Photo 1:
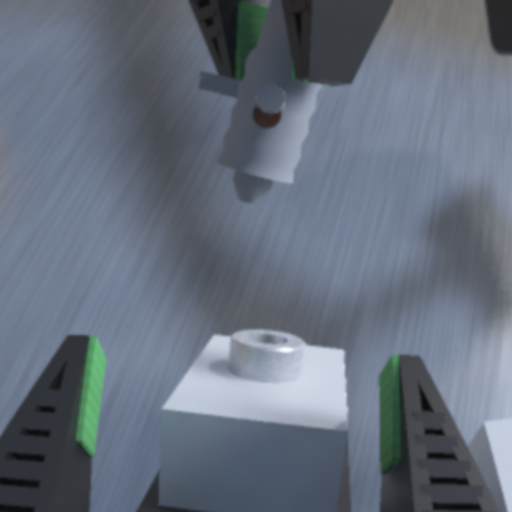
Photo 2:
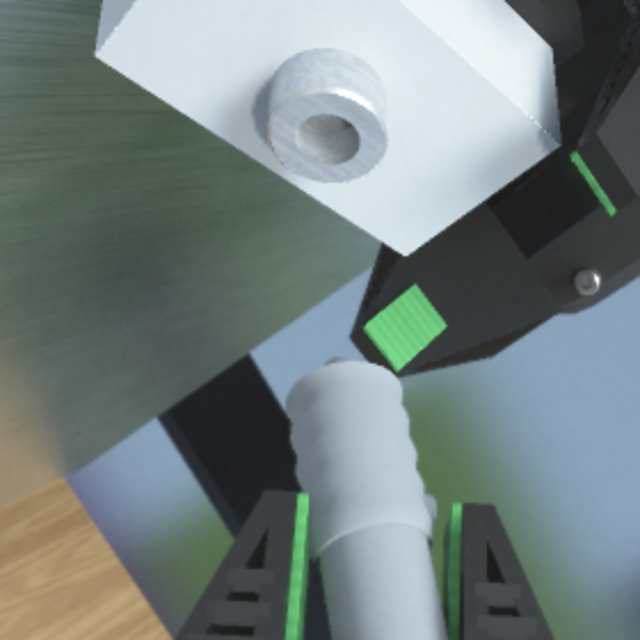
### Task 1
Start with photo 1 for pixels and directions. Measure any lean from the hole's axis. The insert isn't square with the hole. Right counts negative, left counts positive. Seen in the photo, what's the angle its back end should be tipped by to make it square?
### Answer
10°

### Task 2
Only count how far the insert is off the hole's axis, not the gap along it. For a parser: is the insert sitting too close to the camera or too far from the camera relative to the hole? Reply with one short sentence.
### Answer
It is too close to the camera.

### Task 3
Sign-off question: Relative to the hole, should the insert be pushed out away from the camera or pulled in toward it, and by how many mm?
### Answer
Out away from the camera, 5.6 mm

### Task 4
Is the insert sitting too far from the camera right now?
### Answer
No

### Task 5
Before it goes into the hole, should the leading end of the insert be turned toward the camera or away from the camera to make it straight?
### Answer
toward

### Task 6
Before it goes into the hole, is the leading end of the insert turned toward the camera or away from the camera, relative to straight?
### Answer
away

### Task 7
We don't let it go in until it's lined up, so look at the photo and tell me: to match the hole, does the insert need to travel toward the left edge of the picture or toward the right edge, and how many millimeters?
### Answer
Toward the right edge, 5.9 mm
